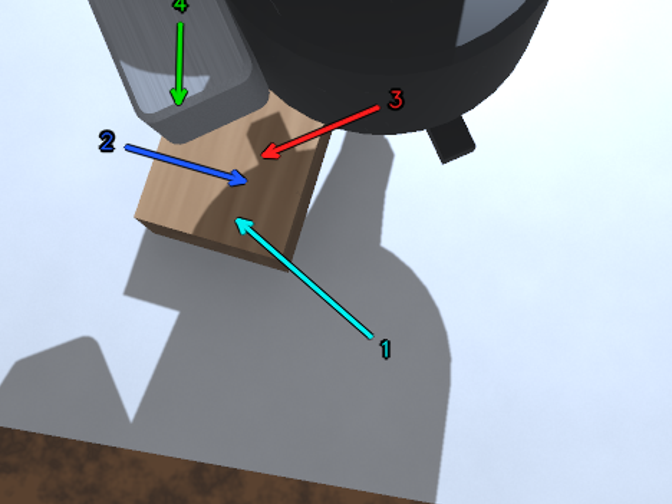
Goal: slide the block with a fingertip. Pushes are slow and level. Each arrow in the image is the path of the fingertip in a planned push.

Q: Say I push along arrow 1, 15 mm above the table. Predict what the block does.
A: It slides, and turns clockwise by about 30° (seen from above).
